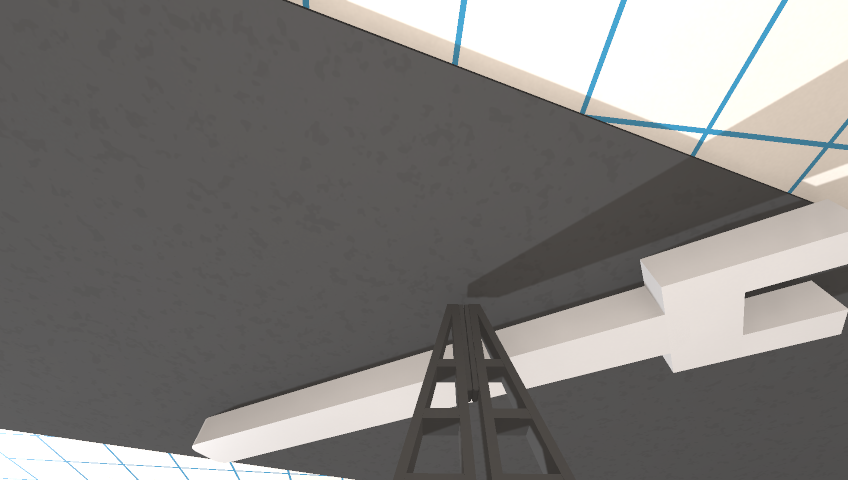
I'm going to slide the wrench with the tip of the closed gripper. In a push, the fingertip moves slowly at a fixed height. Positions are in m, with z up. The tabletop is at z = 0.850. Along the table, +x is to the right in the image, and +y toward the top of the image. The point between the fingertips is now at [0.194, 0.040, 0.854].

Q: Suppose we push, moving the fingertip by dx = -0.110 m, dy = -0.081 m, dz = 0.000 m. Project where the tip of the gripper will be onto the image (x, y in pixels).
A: [205, 433]

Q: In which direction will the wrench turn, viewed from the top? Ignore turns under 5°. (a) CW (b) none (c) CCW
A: b
